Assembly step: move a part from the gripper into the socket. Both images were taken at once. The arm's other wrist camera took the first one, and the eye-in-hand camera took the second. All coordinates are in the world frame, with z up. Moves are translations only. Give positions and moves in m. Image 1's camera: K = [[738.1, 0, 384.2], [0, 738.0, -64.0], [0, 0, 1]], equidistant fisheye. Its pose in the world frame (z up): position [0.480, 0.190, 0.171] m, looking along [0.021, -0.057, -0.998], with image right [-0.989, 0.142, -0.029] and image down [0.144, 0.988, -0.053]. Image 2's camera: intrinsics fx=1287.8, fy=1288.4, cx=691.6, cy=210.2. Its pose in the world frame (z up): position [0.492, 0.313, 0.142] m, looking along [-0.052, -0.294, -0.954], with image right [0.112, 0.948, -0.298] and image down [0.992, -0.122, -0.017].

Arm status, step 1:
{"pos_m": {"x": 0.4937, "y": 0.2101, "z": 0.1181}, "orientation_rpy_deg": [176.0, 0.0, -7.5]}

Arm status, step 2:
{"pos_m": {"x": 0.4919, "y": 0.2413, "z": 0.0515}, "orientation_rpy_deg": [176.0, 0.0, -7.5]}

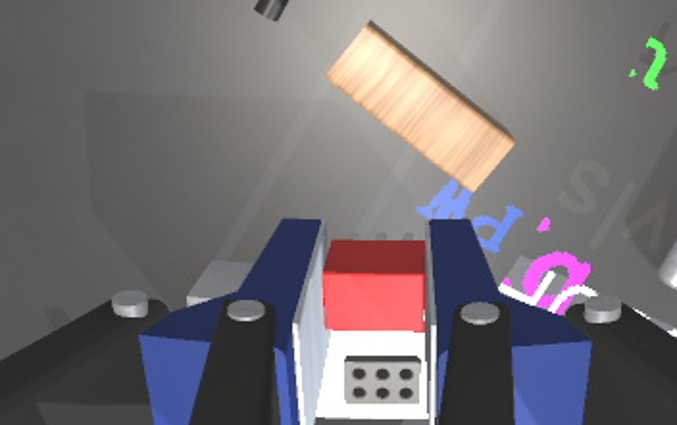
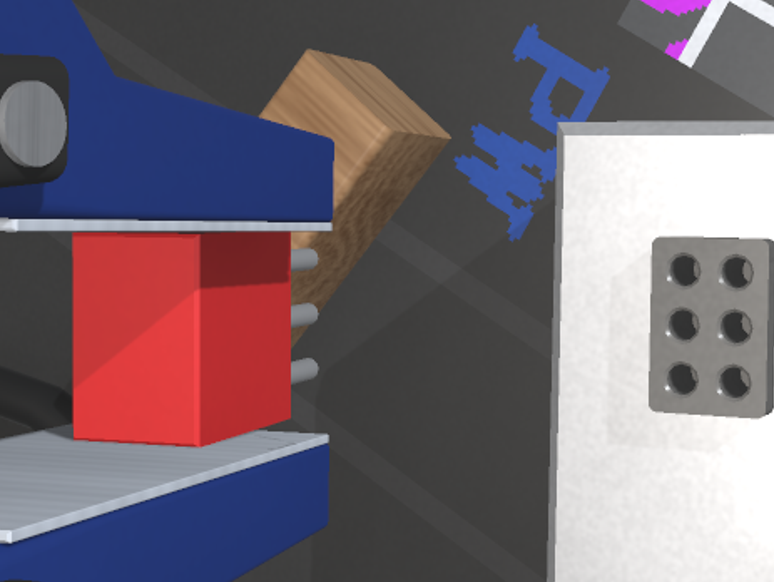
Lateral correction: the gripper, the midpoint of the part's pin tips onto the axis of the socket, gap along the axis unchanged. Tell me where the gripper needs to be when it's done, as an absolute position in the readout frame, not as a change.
{"x": 0.4976, "y": 0.2785, "z": 0.0515}
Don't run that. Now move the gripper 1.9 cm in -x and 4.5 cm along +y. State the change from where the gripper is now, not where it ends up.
{"x": -0.0190, "y": 0.0450, "z": 0.0000}
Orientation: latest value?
[176.0, 0.0, -7.5]
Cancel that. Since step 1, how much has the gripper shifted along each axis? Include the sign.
{"x": -0.0018, "y": 0.0312, "z": -0.0666}
